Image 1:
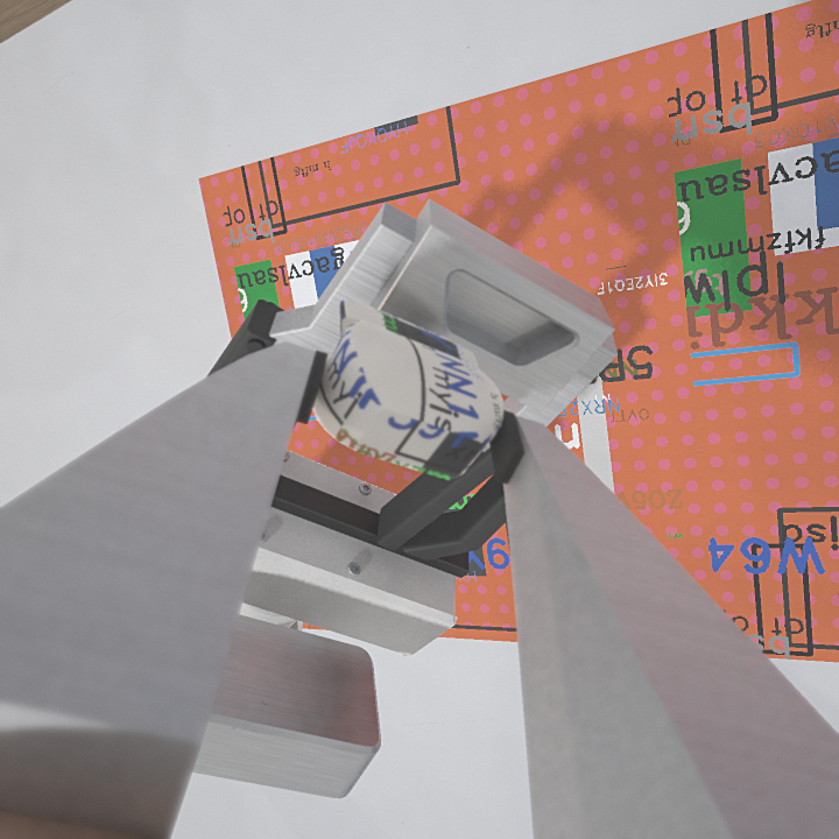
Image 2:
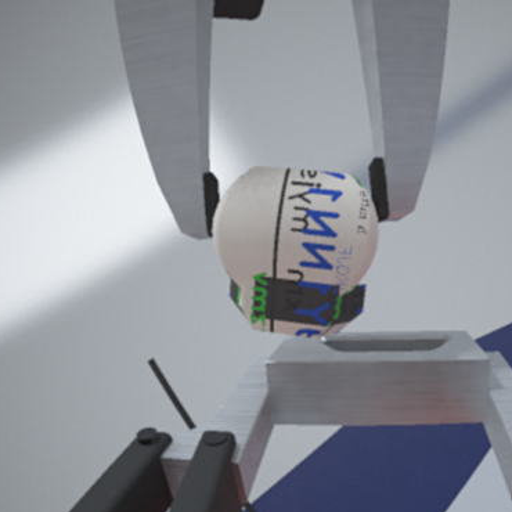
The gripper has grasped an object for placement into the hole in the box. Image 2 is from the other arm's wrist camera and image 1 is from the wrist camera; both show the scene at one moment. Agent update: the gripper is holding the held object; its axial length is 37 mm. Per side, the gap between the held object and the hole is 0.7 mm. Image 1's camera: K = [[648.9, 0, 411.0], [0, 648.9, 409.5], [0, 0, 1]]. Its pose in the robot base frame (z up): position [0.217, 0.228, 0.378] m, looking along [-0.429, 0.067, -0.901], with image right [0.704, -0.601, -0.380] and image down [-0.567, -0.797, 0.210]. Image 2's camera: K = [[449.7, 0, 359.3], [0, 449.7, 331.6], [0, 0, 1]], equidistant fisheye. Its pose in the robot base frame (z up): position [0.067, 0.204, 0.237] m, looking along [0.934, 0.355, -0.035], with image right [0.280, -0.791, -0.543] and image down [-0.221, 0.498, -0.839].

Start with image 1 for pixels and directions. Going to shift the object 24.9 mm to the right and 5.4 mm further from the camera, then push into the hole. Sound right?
No. Tilt the object's back end 7.4° to the left and 4.4° nearer to the camera, pivoting on its leading end. Then make that move, and push it straight in.
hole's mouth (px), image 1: (501, 329)
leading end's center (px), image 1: (394, 335)
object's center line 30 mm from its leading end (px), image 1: (414, 422)
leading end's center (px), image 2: (288, 330)
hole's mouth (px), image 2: (385, 342)
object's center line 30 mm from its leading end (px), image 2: (302, 202)
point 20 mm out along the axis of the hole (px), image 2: (384, 265)
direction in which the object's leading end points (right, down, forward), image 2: [-0.12, 0.97, 0.21]
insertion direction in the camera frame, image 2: [0.02, 0.97, 0.22]
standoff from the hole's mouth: 6.2 mm
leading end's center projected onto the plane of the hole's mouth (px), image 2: (290, 355)
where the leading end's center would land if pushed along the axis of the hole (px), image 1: (394, 321)

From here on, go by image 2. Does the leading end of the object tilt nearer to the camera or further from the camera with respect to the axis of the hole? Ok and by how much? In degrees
nearer, 0.3°
